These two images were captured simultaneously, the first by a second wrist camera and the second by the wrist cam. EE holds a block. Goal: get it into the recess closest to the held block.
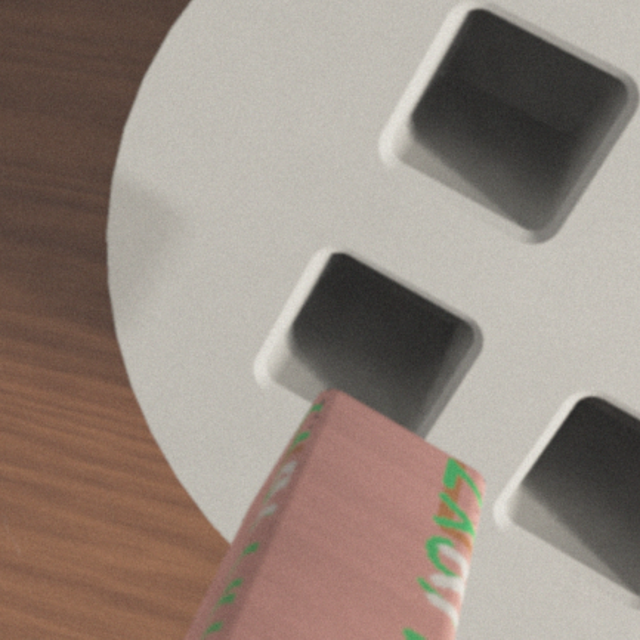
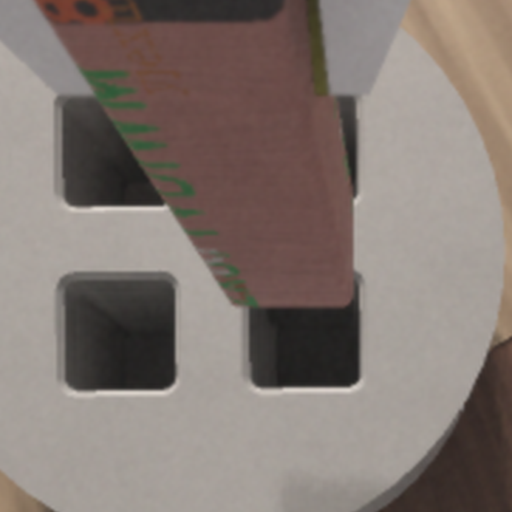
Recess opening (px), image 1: (364, 355)
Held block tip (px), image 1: (363, 497)
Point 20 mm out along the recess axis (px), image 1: (326, 425)
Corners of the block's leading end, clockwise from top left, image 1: (326, 381), (492, 478), (399, 610), (243, 516)
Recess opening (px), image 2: (304, 331)
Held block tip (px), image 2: (291, 246)
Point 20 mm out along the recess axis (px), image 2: (293, 304)
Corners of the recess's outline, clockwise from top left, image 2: (247, 276), (359, 274), (360, 385), (249, 387)
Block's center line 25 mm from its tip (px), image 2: (267, 182)
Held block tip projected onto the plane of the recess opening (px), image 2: (306, 292)
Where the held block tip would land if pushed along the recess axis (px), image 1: (412, 388)
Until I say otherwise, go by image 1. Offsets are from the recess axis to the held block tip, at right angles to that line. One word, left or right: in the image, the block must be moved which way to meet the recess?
left
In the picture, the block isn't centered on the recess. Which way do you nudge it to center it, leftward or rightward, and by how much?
Leftward, 6.8 mm
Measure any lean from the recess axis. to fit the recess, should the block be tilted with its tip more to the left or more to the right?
right
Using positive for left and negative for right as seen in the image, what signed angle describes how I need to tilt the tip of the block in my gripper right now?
-2°
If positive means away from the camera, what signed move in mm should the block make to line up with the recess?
-1.1 mm
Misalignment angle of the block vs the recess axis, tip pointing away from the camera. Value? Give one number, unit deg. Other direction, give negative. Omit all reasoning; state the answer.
1
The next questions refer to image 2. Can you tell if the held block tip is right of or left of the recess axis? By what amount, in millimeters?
0.5 mm right
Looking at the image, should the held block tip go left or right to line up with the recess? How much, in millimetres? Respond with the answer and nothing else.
0.5 mm left
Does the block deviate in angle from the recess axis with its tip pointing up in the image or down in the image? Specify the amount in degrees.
2° down
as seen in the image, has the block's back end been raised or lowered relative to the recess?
it's been raised.
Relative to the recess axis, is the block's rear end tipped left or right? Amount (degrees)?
1° left
